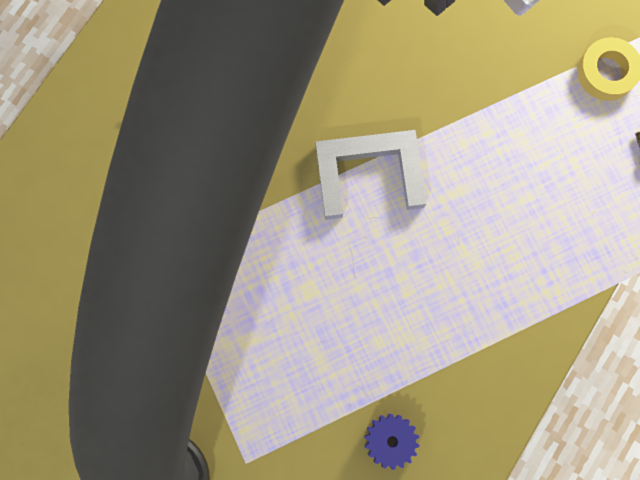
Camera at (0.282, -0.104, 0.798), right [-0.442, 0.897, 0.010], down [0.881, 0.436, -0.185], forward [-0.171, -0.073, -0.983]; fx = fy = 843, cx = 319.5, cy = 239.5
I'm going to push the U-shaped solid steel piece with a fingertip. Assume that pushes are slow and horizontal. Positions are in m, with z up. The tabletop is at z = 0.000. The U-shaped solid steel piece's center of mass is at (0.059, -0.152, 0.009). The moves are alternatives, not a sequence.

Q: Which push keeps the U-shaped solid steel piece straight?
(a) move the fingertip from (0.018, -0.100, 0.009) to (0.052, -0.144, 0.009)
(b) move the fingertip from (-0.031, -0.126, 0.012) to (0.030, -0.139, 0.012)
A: (a)

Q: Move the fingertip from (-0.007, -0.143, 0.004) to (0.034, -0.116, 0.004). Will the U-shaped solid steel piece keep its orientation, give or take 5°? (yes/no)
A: no

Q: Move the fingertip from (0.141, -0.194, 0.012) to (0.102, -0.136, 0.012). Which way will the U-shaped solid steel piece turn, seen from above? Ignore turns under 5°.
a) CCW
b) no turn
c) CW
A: a

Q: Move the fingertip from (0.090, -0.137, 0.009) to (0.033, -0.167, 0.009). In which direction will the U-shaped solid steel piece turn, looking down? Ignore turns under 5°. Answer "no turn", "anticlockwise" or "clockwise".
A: no turn

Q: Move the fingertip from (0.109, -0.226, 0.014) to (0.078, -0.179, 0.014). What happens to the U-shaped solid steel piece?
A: It slides along with almost no turn.

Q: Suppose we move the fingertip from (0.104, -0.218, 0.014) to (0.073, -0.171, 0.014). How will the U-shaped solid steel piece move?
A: It slides along with almost no turn.
